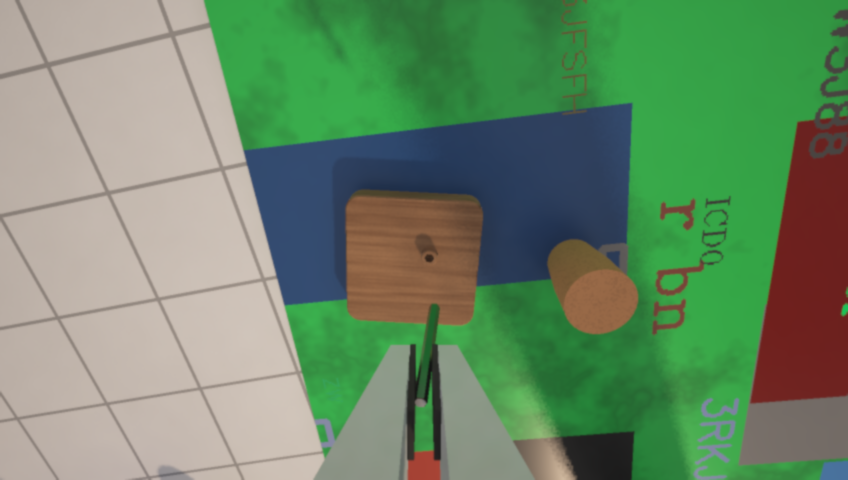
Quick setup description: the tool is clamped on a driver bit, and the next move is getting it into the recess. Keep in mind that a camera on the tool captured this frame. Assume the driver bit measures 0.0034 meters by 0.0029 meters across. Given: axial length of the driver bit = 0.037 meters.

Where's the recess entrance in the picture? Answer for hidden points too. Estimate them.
x=429, y=258
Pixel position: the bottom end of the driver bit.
x=434, y=307
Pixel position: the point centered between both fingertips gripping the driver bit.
x=424, y=364
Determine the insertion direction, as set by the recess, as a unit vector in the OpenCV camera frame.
[0.02, -0.36, 0.93]
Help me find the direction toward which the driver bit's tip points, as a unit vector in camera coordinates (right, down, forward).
[0.11, -0.47, 0.88]
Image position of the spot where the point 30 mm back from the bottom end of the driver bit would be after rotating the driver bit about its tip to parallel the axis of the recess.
x=434, y=368
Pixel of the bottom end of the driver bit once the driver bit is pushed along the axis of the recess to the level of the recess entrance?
x=434, y=261
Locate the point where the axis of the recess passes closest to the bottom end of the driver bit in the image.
x=427, y=303
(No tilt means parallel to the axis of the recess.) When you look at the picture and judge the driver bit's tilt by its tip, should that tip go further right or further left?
The tip should go further left.
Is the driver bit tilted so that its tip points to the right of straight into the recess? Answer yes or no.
yes
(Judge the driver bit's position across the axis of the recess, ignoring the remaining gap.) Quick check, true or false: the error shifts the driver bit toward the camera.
False
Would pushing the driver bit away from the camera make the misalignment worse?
Yes
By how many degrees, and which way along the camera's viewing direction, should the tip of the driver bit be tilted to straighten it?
7° away from the camera
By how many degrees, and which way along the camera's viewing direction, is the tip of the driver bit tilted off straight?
7° toward the camera
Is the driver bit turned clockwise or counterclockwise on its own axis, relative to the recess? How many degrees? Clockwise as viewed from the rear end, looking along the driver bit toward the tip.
Can't tell exactly from this view: somewhere between 10° clockwise and 19° counterclockwise. A closer look or another angle would help.
